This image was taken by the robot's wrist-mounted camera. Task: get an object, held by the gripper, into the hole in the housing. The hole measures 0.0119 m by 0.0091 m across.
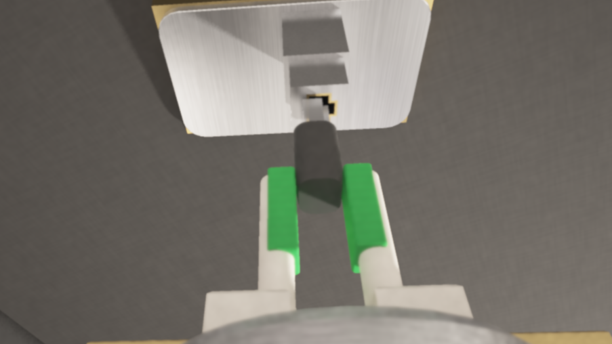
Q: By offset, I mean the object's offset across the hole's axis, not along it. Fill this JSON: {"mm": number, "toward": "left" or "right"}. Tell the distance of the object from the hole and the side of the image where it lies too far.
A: {"mm": 2.5, "toward": "left"}
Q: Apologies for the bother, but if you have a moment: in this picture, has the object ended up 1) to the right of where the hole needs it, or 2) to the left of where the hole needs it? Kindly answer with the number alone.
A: 2
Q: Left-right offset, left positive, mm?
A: 2.5 mm
